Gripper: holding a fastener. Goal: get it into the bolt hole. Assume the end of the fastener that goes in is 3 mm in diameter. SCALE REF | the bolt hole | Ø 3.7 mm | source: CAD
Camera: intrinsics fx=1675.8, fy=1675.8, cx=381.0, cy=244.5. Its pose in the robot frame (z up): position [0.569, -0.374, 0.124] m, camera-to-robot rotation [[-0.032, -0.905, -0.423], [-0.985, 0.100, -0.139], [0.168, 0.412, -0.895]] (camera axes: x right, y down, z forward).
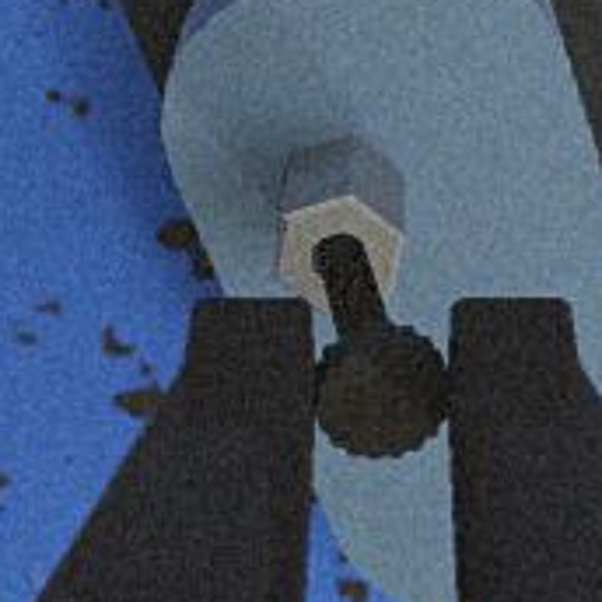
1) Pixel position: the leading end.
(341, 253)
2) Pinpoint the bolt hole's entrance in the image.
(337, 259)
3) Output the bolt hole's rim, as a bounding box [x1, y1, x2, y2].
[310, 235, 365, 283]
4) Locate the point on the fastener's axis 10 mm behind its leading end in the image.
(366, 340)
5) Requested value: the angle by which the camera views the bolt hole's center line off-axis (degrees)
29
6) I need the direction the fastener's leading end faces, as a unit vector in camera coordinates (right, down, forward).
[-0.16, -0.47, 0.87]
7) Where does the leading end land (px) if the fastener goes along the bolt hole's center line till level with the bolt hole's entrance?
(344, 178)
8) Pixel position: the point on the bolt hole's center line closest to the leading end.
(333, 339)
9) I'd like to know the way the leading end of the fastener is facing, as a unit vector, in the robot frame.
[0.06, -0.01, -1.00]
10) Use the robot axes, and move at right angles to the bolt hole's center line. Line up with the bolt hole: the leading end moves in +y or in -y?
+y
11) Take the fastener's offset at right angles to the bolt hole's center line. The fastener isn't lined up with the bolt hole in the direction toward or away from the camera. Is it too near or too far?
Too near
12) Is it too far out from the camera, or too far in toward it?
Too far in toward the camera, 6.0 mm.
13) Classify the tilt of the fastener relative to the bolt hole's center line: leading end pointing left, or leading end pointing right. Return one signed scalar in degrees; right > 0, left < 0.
-9
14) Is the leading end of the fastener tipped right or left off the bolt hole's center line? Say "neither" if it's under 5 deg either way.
Left
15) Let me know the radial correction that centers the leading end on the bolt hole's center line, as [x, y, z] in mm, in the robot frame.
[-5.9, 0.7, -0.4]
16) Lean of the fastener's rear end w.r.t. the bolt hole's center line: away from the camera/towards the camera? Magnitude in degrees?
0 deg
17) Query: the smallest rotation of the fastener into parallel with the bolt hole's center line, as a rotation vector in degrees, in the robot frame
[-9, 0, -1]
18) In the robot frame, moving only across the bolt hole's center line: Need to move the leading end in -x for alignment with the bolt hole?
Yes
